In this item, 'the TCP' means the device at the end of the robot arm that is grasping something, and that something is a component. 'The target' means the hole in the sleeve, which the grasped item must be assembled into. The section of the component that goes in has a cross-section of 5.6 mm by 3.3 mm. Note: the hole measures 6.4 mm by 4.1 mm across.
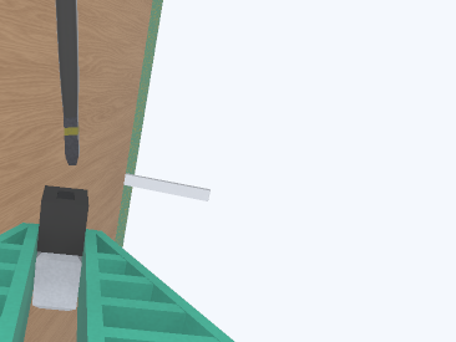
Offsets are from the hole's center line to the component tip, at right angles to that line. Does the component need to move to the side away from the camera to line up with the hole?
No
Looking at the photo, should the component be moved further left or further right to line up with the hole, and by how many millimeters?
Further left, 1.0 mm
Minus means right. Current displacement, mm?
-1.0 mm
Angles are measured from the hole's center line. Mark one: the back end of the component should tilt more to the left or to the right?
right
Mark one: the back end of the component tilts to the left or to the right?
left
